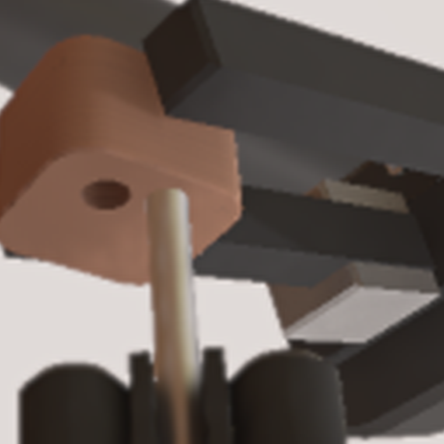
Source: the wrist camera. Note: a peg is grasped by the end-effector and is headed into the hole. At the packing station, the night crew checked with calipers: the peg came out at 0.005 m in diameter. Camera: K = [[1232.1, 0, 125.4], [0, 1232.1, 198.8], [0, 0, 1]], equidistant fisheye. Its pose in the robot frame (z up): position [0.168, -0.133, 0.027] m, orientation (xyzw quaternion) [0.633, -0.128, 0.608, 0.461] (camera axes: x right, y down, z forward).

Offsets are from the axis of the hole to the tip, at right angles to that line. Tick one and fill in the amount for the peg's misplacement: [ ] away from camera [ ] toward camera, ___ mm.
Toward camera, 11.5 mm
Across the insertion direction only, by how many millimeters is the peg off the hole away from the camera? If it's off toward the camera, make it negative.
-11.5 mm
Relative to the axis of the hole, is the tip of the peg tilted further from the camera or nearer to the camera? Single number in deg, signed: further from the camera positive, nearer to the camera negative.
1
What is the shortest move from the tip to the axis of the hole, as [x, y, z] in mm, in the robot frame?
[-0.5, -13.6, -1.7]
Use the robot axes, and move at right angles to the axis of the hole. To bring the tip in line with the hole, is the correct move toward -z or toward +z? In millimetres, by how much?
-z, 1.7 mm
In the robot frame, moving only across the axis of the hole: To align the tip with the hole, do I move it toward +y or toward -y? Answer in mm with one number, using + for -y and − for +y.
13.6
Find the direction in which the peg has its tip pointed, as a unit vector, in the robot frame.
[0.96, -0.02, -0.27]
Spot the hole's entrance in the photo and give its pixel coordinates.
[105, 195]
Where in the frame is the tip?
[166, 201]
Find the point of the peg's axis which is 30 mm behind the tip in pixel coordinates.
[181, 431]
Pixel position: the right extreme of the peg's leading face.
[187, 200]
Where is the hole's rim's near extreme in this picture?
[104, 180]
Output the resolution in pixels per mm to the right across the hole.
7.7
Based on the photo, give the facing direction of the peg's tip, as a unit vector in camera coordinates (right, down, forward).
[-0.03, -0.80, 0.60]
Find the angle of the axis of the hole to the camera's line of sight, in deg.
54°
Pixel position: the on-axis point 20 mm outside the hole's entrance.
[109, 329]
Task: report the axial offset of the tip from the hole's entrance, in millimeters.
9.5 mm
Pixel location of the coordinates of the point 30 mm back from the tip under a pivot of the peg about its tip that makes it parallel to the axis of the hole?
[181, 434]
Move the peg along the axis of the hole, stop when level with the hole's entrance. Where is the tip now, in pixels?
[162, 137]
